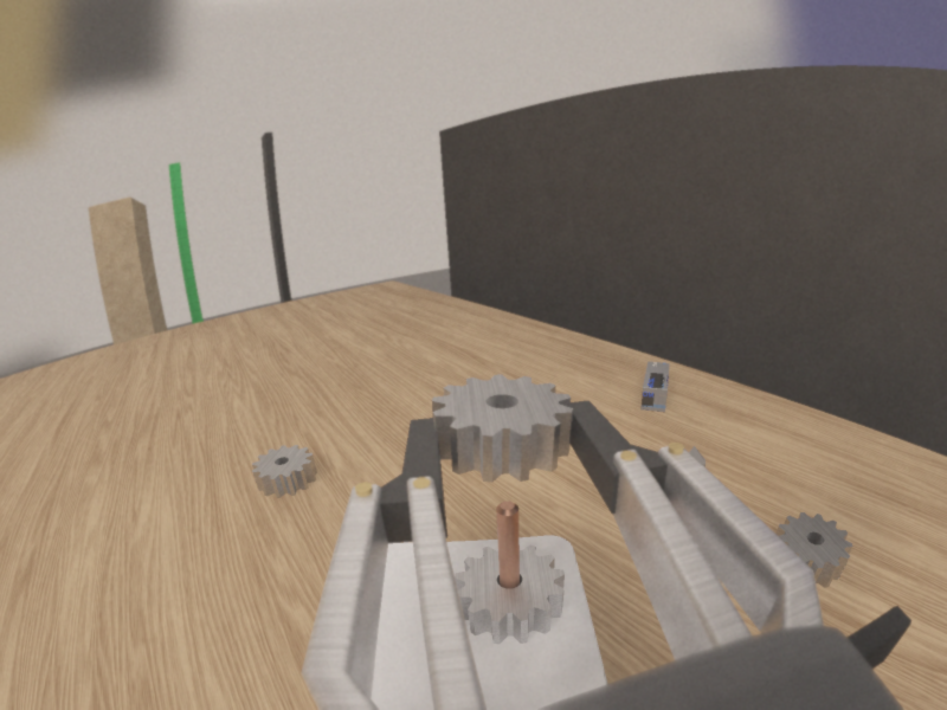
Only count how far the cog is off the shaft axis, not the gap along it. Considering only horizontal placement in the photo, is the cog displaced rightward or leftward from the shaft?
It's displaced leftward.
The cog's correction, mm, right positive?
1 mm
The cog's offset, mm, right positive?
-1 mm
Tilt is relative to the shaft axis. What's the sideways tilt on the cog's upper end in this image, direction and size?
Right, 3°
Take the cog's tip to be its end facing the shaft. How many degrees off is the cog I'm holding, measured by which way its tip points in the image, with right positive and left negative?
-3°
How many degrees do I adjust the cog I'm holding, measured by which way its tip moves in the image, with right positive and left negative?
3°
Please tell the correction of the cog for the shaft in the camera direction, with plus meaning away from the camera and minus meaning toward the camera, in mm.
-2 mm
